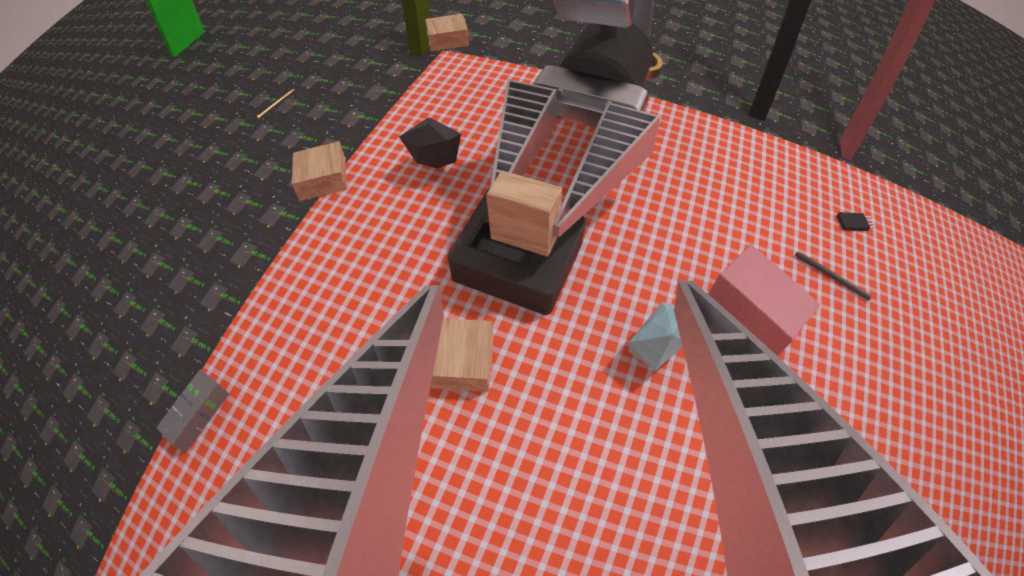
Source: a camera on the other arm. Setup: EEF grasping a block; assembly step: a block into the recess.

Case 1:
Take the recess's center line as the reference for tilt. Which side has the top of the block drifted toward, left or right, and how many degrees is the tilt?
Left, 2°
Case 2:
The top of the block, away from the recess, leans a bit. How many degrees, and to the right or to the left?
2° to the left
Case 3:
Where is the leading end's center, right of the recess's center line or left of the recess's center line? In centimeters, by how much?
Right, 1.26 cm
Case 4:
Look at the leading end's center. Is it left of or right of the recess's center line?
Right
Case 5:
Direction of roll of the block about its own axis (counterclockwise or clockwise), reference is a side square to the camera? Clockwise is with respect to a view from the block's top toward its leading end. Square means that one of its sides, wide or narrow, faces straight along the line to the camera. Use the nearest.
Clockwise
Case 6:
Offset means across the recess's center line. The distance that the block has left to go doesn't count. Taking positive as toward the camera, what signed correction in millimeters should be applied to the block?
-6.1 mm
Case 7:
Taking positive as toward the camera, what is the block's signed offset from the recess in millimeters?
+6.1 mm
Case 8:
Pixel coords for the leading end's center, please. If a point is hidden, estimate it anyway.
(525, 235)
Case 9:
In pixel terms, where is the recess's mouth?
(504, 240)
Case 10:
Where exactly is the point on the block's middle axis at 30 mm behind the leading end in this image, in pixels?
(524, 200)
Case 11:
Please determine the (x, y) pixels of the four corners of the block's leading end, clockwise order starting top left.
(505, 216), (558, 233), (547, 256), (492, 238)
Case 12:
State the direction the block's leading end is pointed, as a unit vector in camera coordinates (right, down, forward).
[0.03, 0.55, 0.84]
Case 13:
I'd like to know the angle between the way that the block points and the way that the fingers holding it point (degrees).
90 degrees
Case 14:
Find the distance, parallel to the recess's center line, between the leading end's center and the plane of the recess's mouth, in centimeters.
1.28 cm
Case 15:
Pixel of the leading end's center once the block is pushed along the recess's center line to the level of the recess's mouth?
(525, 249)
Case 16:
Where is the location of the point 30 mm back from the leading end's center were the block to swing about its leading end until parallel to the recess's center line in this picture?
(526, 201)
